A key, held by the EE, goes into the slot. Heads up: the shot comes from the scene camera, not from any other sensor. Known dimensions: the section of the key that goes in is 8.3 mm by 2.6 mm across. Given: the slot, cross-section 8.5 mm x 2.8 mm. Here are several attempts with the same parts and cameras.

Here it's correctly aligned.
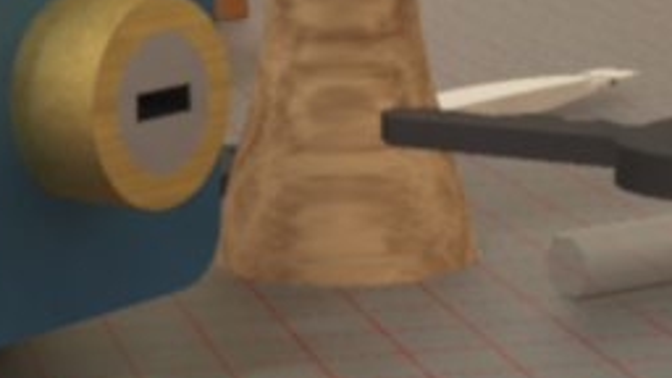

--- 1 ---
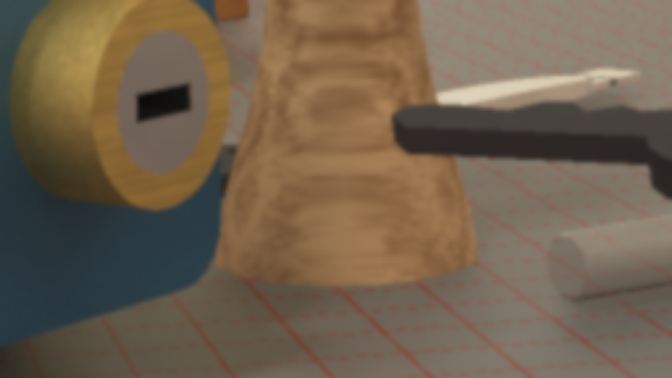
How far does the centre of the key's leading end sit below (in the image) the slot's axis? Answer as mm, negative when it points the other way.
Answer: 0

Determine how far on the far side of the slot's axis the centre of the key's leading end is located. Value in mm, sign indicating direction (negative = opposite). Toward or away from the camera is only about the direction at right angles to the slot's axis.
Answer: 0
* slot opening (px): (163, 102)
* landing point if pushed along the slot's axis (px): (163, 102)
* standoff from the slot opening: 28 mm

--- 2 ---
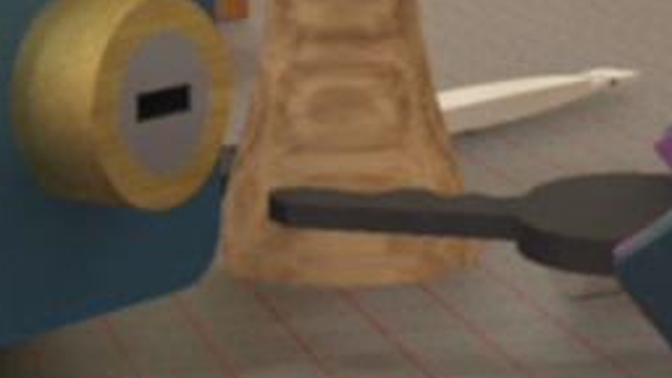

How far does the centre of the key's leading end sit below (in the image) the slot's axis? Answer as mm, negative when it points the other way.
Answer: 9

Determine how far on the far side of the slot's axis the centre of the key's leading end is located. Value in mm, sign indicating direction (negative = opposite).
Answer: 16
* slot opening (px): (163, 102)
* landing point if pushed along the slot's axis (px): (248, 200)
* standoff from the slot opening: 3 mm

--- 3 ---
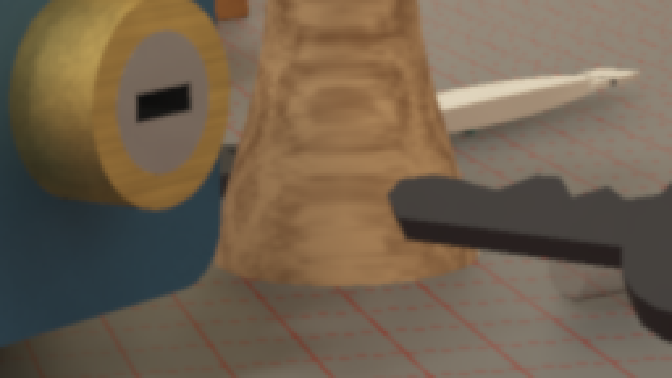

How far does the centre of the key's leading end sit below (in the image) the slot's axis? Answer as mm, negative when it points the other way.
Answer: 7

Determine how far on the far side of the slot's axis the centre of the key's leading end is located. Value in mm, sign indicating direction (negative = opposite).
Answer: 2
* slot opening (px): (163, 102)
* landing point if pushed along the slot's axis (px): (166, 171)
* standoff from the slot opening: 28 mm

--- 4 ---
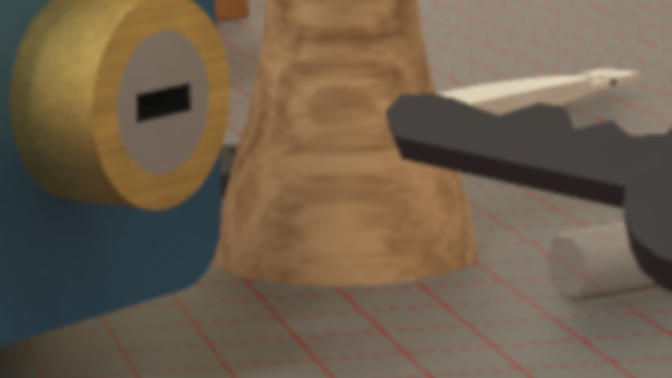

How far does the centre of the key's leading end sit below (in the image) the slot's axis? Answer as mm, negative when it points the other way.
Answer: -1

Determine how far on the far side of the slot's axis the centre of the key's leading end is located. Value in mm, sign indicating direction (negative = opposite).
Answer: -2
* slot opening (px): (163, 102)
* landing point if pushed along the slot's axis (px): (152, 93)
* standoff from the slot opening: 29 mm

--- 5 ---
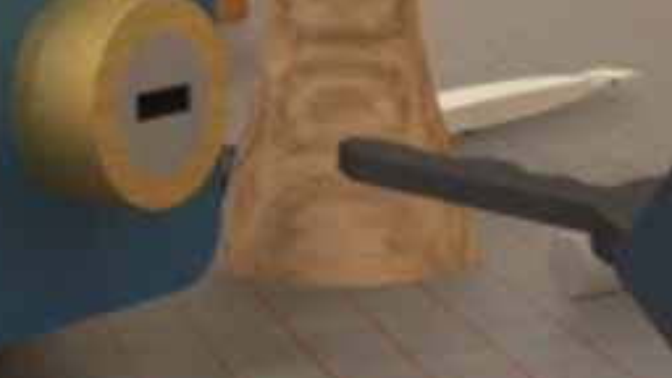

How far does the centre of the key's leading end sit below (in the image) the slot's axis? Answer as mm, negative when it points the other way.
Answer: 3

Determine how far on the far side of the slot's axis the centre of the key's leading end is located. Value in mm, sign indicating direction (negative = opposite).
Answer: 2
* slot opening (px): (163, 102)
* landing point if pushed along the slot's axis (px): (170, 134)
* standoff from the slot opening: 21 mm

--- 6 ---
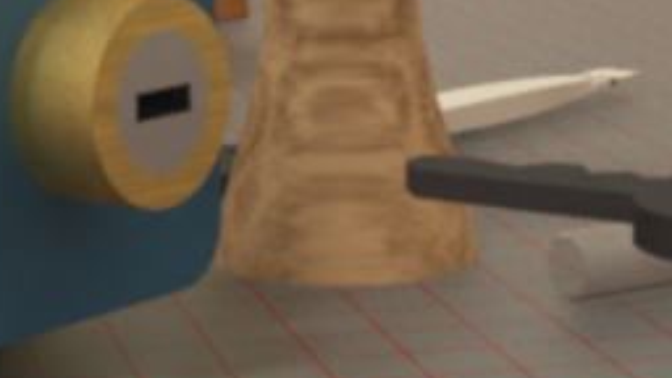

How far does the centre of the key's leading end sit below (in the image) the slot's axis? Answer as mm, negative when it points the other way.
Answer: 4

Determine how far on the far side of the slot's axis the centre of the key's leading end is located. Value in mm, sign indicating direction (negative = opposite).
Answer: 1
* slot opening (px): (163, 102)
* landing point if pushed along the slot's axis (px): (166, 145)
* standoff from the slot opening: 30 mm
